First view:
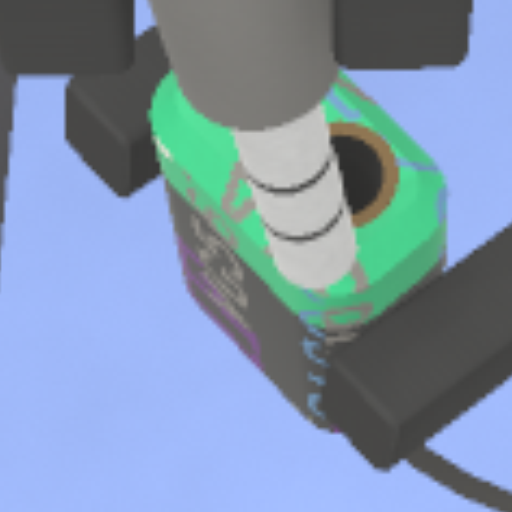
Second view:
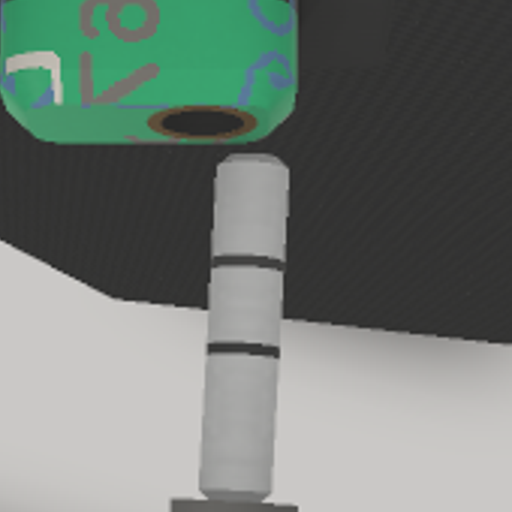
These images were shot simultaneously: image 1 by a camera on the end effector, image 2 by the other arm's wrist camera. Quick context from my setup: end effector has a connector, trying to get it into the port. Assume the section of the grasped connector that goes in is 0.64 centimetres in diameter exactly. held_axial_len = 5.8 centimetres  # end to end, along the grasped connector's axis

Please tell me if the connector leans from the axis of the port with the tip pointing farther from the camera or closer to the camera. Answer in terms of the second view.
closer
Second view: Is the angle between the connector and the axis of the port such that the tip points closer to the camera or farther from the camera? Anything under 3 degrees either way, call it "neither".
closer
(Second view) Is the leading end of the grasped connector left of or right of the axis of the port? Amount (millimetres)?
4 mm right
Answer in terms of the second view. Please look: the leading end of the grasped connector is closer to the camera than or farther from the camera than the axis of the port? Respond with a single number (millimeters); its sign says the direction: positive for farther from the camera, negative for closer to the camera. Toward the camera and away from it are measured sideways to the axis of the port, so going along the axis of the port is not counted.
6
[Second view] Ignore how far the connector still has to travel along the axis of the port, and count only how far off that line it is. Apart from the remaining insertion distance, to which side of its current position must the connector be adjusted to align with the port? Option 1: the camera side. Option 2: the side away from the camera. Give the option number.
1
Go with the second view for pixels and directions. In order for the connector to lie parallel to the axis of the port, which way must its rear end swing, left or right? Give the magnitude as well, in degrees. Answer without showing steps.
3.3 degrees right
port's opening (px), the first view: (338, 175)
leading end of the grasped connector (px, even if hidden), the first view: (316, 255)
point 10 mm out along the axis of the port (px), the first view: (334, 112)
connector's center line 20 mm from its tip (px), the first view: (280, 128)
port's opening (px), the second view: (202, 122)
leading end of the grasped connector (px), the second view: (253, 158)
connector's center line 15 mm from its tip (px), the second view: (244, 329)
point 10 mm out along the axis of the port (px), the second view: (202, 239)
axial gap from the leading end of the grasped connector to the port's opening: 1 mm
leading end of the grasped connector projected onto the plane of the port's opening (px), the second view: (253, 144)
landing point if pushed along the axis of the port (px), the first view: (317, 262)
